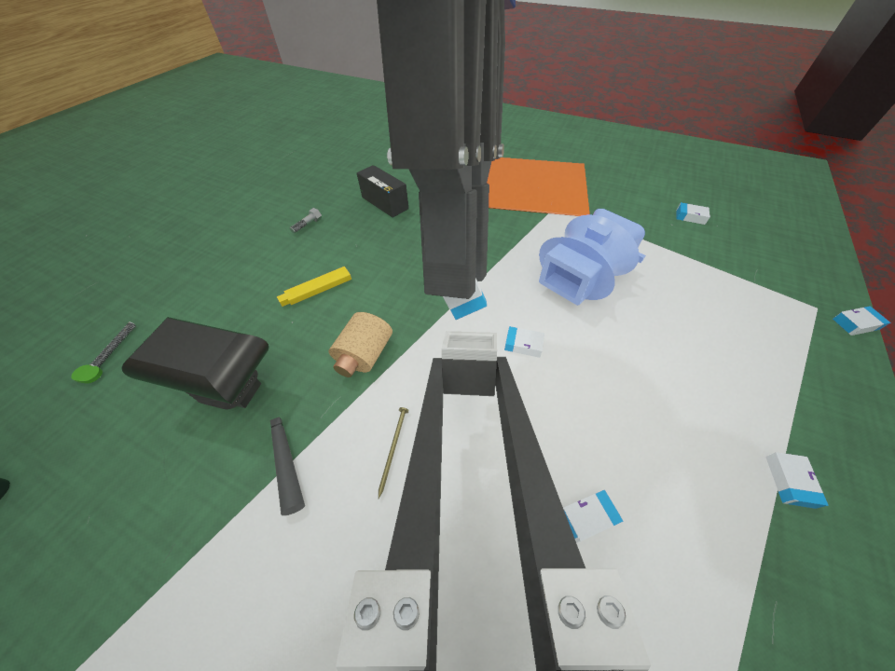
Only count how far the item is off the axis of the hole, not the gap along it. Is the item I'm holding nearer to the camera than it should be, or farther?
It's farther than it should be.
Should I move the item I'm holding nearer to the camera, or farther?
I should move it nearer.
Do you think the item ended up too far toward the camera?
No
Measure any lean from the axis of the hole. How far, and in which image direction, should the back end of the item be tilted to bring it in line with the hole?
26° to the right
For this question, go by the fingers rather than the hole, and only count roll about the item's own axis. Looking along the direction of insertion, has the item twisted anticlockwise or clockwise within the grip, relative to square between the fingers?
anticlockwise
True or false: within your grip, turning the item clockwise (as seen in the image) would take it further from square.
False
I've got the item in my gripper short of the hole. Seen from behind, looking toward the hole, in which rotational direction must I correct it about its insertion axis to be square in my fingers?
Clockwise
